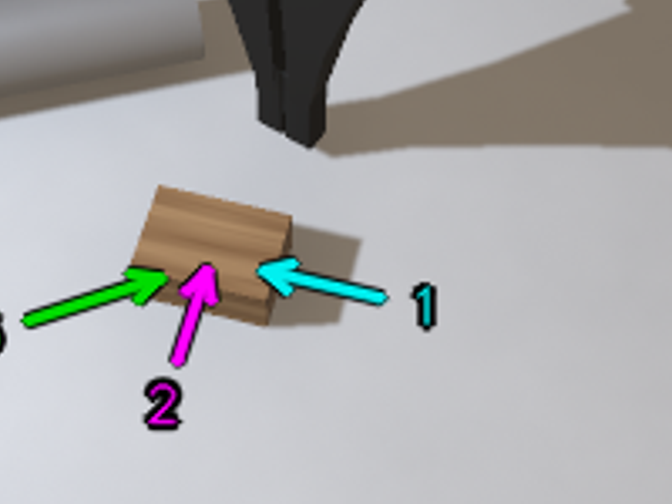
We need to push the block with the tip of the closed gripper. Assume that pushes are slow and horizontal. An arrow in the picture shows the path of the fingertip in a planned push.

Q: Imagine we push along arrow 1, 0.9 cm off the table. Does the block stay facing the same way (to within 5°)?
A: Yes.
